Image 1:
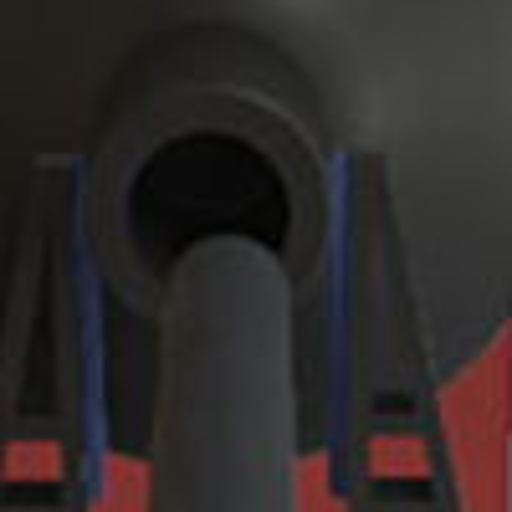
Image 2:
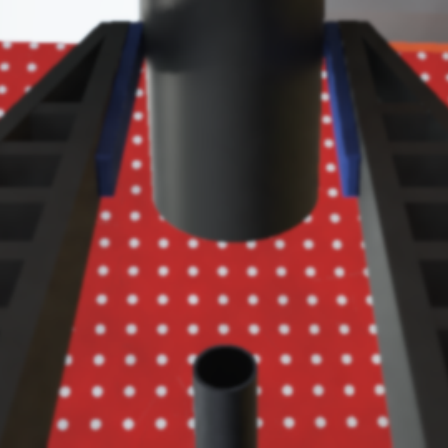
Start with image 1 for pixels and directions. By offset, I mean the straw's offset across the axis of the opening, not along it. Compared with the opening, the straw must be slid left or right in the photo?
Left
